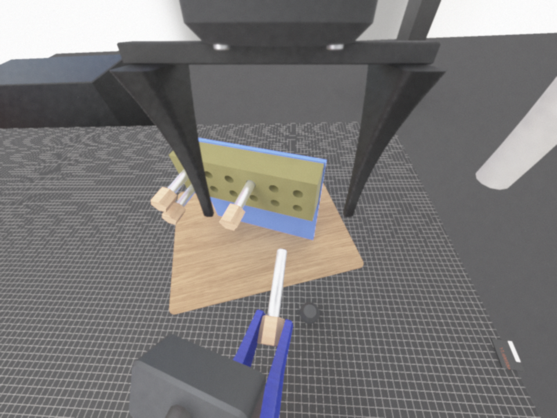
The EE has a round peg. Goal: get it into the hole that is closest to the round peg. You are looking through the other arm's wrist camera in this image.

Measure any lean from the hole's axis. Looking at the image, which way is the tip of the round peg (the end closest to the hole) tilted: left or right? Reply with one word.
left
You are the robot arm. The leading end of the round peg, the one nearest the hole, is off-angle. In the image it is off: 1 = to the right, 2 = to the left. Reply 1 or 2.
2
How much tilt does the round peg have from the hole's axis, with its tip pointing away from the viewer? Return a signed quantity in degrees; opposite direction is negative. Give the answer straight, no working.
-2
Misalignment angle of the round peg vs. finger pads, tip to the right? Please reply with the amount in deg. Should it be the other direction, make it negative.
-10
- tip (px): (282, 250)
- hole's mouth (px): (297, 208)
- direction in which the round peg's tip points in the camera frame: [0.14, -0.82, 0.55]
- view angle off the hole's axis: 53°
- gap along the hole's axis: 63.0 mm
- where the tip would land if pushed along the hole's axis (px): (297, 207)
